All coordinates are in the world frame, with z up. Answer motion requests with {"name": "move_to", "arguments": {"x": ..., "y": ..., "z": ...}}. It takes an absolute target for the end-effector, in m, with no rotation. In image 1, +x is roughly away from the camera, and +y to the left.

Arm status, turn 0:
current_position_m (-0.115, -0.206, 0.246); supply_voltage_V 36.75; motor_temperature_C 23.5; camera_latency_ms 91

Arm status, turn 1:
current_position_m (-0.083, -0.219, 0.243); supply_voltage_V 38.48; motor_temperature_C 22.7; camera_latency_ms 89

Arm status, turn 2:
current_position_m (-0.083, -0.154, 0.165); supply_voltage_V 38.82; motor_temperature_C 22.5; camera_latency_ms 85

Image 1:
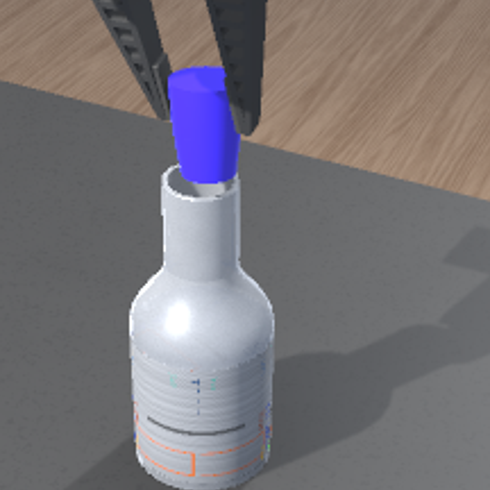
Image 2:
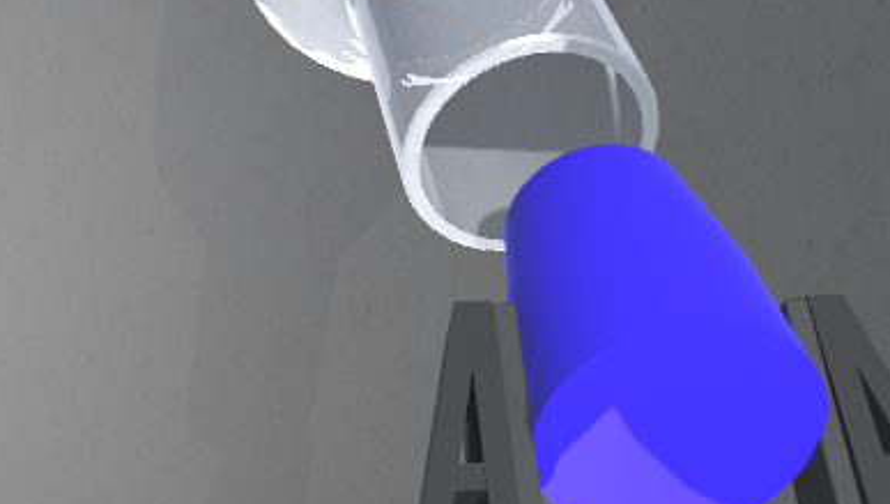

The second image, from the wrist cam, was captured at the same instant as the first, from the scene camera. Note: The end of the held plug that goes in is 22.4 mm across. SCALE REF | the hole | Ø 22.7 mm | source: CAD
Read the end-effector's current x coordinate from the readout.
-0.083 m
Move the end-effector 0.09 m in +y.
{"name": "move_to", "arguments": {"x": -0.083, "y": -0.064, "z": 0.165}}
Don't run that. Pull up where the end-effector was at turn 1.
(-0.083, -0.219, 0.243)
